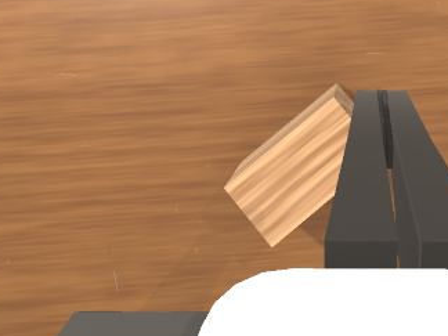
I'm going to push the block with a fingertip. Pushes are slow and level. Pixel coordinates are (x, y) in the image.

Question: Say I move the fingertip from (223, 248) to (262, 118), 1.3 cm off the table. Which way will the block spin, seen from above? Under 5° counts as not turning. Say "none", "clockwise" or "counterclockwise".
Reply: clockwise

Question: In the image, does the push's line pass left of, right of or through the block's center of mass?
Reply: Left of it

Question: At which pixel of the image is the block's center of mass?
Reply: (307, 158)

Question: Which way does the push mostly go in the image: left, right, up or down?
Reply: up
